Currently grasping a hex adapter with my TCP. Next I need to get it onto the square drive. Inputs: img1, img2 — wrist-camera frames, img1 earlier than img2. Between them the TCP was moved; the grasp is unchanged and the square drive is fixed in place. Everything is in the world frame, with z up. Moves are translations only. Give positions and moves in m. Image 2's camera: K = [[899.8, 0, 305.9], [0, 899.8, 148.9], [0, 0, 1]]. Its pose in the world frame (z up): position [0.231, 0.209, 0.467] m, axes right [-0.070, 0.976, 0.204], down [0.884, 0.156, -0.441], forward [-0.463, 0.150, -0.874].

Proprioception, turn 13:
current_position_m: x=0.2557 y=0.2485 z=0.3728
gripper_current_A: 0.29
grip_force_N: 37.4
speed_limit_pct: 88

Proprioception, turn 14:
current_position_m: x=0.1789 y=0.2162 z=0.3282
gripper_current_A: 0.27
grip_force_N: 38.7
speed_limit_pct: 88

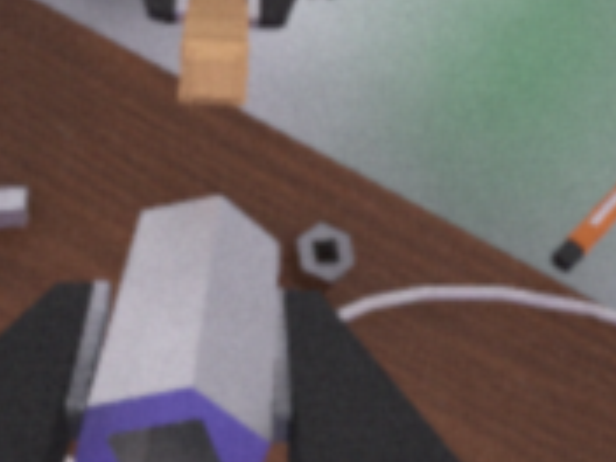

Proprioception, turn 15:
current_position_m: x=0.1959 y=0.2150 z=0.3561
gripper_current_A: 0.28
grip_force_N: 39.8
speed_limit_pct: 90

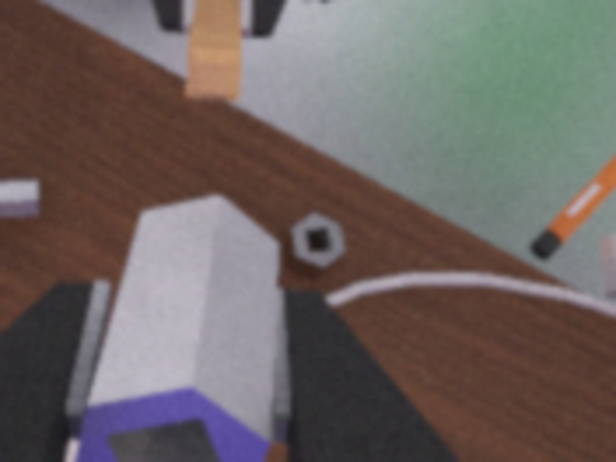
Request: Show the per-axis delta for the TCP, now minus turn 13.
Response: x=-0.0598 y=-0.0335 z=-0.0167
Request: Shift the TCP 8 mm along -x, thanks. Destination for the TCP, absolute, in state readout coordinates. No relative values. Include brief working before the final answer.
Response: Now at x=0.1959 y=0.2150 z=0.3561
Move by x=-0.0080 y=0.0000 z=0.0000
x: 0.1959 - 0.0080 = 0.1879
y: 0.2150 + 0.0000 = 0.2150
z: 0.3561 + 0.0000 = 0.3561
Answer: x=0.1879 y=0.2150 z=0.3561
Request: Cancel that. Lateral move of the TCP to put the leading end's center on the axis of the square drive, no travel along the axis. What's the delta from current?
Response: x=-0.0047 y=-0.0008 z=0.0060
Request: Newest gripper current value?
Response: 0.28 A
